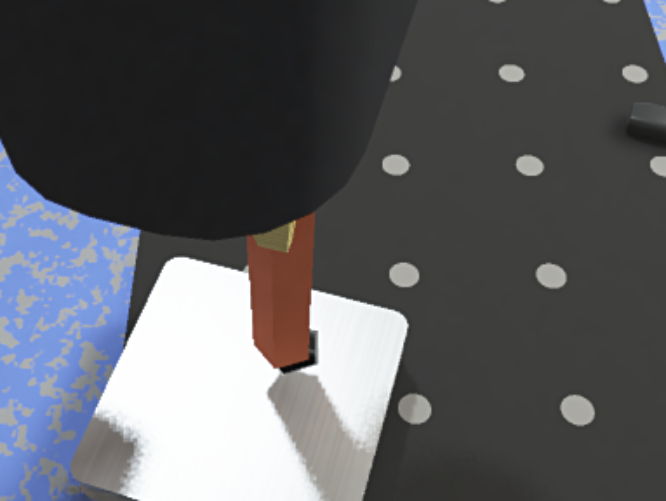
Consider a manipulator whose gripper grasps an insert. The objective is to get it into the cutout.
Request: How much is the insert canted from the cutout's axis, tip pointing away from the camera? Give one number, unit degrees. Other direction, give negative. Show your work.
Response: If it were straight, the insert would be seen about 30° from end-on
It's seen about 32° from end-on
Its tail end leans 32 - 30 = 2° away from the camera, so its tip points toward the camera
=> -2
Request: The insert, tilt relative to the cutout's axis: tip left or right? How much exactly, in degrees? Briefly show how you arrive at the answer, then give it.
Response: Tip at (283, 346)
30 mm back along its center line: (283, 291)
If it were straight, that would be at (281, 295)
The difference has a component of 1.2 px right
At about 3.4 px/mm, that's 1.2 / 3.4 = 0.4 mm
Its tail end leans asin(0.4 / 30) = 1° that way, so its tip points left
=> Left, 1 degree
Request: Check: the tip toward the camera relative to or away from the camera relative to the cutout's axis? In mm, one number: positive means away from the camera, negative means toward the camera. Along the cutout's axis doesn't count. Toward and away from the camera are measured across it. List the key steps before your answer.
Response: Tip at (283, 346), cutout at (292, 347)
Gap along the axis ≈ 16.0 mm
Pushed straight in, it lands at (283, 369)
Its miss has a component of 21.5 px toward the camera
Scale that way ≈ 2.56 px/mm
Offset = 21.5 / 2.56 = 8.4 mm
=> -8.4
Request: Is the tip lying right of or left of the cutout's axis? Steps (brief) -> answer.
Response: Tip at (283, 346), cutout at (292, 347)
Gap along the axis ≈ 16.0 mm
Pushed straight in, it lands at (283, 369)
Its miss has a component of 8.7 px left
Scale that way ≈ 2.91 px/mm
Offset = 8.7 / 2.91 = 3.0 mm
=> Left
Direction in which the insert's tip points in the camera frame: [-0.01, 0.58, 0.81]
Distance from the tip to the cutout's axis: 8.9 mm
